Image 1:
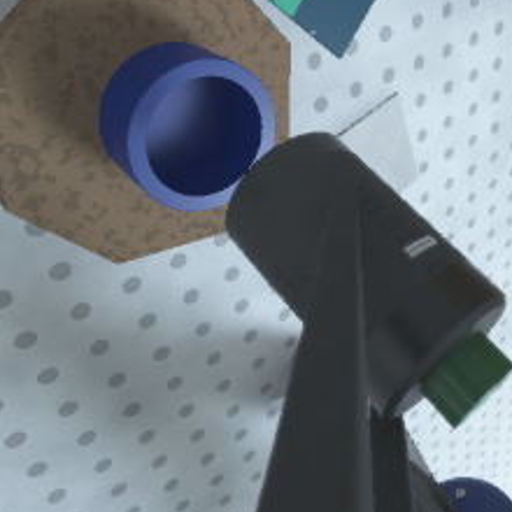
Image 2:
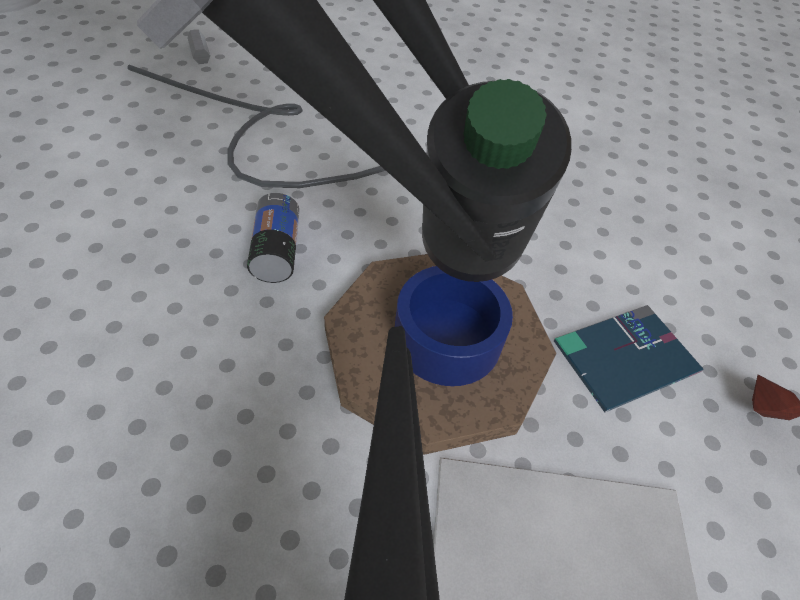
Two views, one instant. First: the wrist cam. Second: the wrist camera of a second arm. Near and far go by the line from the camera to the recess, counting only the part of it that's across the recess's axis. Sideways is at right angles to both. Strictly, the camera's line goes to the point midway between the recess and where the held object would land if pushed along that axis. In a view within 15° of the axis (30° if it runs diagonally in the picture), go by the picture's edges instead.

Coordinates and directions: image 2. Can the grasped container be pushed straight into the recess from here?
Not yet. Tilt the grasped container's back end 21.2° away from the viewer, pivoting on its leading end. Shift the grasped container 0.1 cm toward the viewer. Then push it straight in.

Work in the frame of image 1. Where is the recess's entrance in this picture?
(207, 138)

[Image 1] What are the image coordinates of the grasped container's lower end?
(283, 186)

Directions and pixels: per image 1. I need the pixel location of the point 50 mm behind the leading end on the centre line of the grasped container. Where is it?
(396, 304)

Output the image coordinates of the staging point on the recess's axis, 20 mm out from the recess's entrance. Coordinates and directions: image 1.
(235, 157)

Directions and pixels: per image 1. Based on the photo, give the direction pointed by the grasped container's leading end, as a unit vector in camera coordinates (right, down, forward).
[-0.66, -0.64, 0.39]

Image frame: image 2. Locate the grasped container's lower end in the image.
(473, 234)

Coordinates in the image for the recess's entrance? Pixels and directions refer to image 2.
(455, 307)

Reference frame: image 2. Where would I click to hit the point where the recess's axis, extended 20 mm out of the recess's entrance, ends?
(461, 281)

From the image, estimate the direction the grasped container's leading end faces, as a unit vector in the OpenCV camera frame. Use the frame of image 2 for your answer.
[0.01, 0.30, 0.95]

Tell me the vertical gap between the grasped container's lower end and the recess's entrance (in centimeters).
5.0 cm

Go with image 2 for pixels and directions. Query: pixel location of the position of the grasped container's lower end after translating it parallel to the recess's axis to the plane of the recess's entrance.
(455, 306)

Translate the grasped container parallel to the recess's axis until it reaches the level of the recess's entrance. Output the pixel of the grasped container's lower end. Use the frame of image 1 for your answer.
(206, 135)
